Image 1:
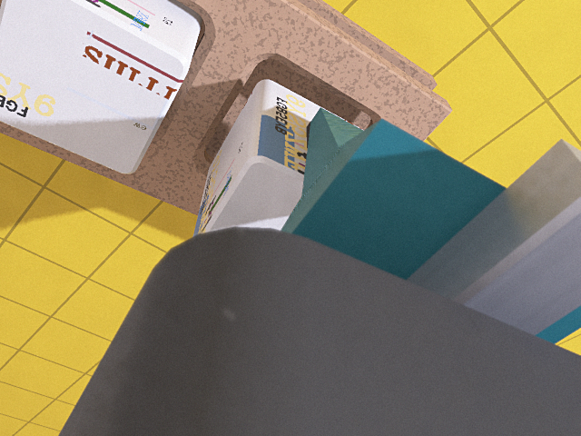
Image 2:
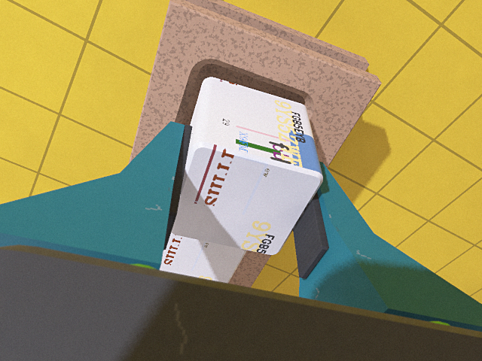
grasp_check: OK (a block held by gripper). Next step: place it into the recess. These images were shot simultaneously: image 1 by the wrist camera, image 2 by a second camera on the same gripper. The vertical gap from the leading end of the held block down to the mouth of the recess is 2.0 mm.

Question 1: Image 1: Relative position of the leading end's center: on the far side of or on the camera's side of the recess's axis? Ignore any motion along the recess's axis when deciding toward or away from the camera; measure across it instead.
far side

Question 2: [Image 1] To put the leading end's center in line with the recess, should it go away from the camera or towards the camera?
towards

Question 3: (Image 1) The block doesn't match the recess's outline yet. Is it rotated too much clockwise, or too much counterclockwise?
It's rotated too much counterclockwise.

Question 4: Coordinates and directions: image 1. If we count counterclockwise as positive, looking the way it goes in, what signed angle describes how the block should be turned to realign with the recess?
-3°

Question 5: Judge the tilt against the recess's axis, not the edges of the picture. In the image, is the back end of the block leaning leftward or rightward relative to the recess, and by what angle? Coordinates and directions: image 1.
Leftward, 2°

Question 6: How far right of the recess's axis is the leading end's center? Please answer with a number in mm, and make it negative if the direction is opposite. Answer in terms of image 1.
0.0
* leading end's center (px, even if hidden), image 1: (288, 154)
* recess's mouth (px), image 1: (287, 145)
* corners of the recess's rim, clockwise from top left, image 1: (264, 56), (381, 126), (305, 214), (197, 164)
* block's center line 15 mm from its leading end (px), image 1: (287, 198)
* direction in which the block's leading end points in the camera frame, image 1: [0.00, -0.65, 0.76]
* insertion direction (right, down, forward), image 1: [-0.04, -0.66, 0.75]
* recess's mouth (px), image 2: (237, 130)
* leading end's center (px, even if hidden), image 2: (241, 133)
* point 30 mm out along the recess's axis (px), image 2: (237, 207)
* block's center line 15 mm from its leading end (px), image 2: (241, 170)
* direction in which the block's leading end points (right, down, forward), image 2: [0.00, -0.65, 0.76]
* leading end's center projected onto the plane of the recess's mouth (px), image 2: (241, 129)
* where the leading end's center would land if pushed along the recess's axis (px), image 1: (287, 149)
